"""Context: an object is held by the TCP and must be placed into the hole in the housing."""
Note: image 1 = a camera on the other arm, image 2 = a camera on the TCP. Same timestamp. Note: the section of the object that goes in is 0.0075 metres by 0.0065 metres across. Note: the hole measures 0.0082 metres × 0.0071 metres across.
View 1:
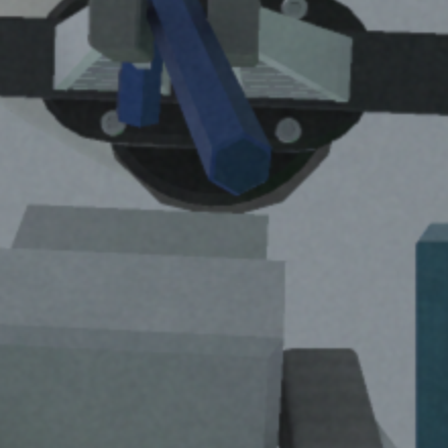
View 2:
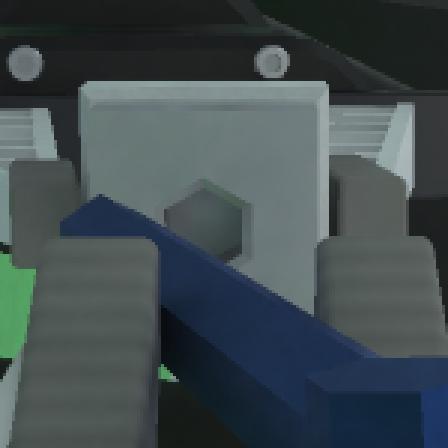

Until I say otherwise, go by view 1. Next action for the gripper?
Swing the object's rear end 13 deg right, pivoting on its tip. Roll it 4 deg clockwise, as seen from its rear end. Move the object 7.0 mm left and 3.9 mm away from the camera. Then guide it straight in.
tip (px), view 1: [240, 166]
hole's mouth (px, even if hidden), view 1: [147, 320]
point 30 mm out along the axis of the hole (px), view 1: [173, 181]
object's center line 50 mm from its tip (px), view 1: [173, 11]
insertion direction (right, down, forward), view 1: [-0.06, 0.54, -0.84]
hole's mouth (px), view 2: [203, 232]
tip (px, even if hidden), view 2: [102, 241]
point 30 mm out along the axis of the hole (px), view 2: [197, 284]
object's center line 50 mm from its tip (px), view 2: [249, 352]
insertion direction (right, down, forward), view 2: [-0.06, -0.11, 0.99]
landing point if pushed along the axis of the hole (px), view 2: [122, 199]
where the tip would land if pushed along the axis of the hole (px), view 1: [229, 294]
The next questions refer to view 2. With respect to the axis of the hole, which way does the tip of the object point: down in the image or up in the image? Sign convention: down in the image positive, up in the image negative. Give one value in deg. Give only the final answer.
+1
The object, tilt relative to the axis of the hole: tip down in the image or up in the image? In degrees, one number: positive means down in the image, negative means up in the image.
+1
